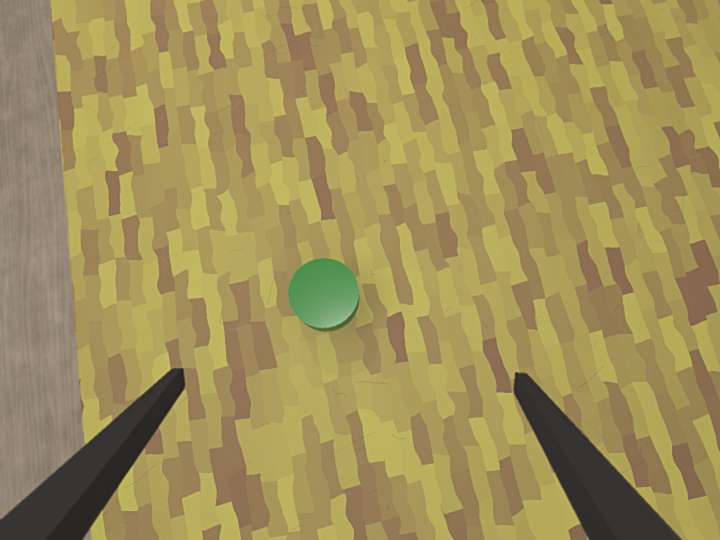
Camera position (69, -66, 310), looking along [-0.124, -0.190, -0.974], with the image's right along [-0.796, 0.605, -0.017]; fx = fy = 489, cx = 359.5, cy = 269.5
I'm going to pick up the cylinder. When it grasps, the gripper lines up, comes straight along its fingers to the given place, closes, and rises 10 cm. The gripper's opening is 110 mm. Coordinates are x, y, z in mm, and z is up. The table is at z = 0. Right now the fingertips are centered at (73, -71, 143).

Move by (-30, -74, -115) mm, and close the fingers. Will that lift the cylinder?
No
